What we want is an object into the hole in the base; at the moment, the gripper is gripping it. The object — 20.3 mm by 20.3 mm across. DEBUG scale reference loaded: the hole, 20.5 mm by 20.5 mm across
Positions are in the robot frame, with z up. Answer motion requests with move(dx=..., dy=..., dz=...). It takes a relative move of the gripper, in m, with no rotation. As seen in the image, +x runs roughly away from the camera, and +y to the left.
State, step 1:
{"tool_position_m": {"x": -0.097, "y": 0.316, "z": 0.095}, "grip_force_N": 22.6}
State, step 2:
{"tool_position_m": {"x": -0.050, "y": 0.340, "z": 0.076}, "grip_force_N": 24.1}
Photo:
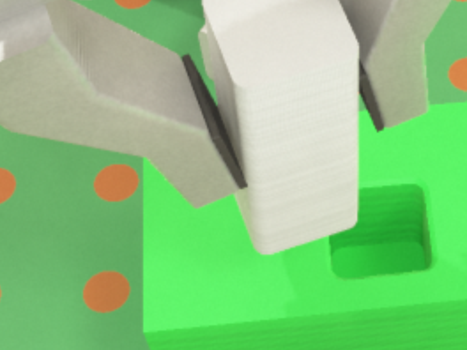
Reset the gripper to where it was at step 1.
move(dx=-0.047, dy=-0.024, dz=0.019)

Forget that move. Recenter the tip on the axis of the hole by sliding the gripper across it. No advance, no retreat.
move(dx=0.003, dy=-0.016, dz=0.000)
